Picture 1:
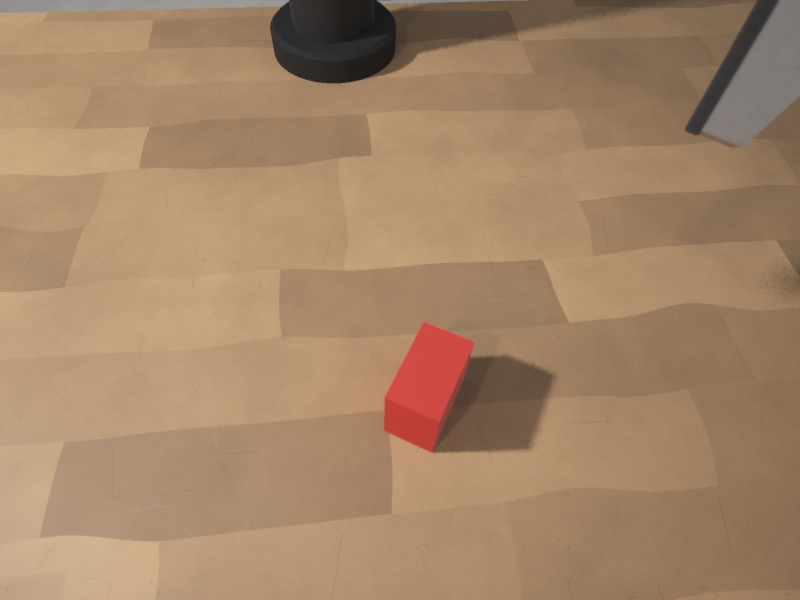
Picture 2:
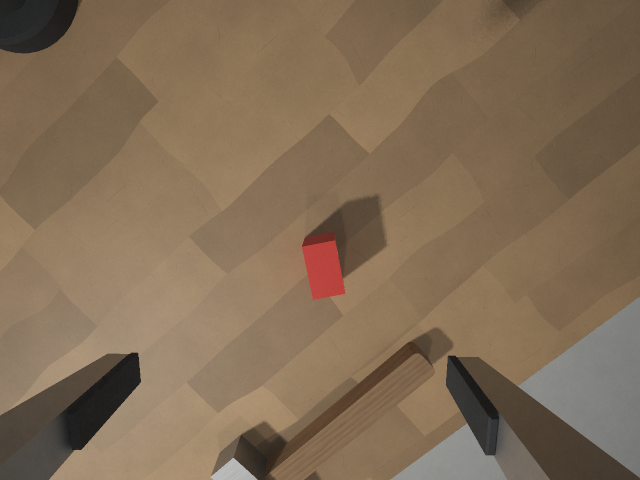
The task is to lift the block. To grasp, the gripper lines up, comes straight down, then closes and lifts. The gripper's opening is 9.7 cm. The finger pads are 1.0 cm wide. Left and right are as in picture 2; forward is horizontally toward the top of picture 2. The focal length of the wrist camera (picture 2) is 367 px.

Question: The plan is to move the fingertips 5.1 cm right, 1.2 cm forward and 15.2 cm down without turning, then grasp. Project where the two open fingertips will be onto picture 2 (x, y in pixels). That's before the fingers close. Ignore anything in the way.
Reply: (313, 241) and (449, 242)

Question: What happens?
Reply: A finger hits the block on the way in.
